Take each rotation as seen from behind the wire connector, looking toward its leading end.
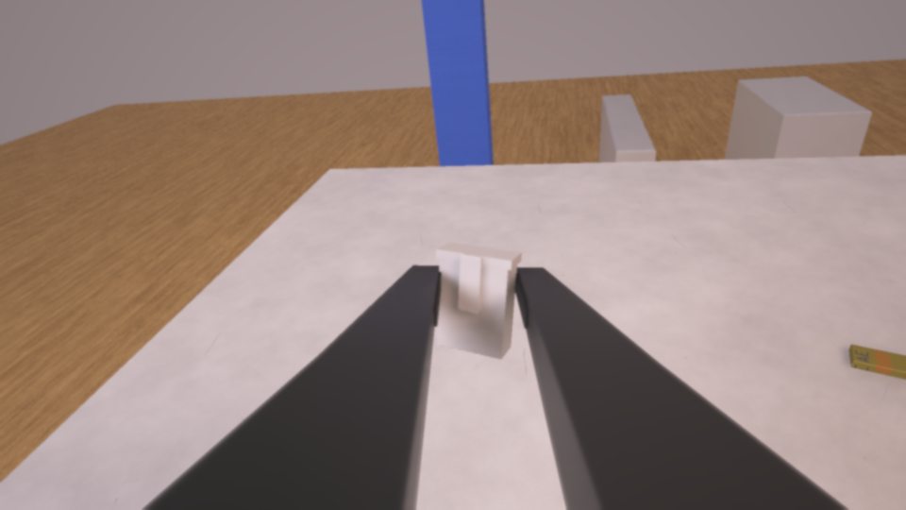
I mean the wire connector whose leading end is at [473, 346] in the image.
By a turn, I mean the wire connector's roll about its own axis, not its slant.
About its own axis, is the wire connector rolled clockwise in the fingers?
yes

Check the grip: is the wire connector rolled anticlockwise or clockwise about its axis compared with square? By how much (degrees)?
clockwise, 23°
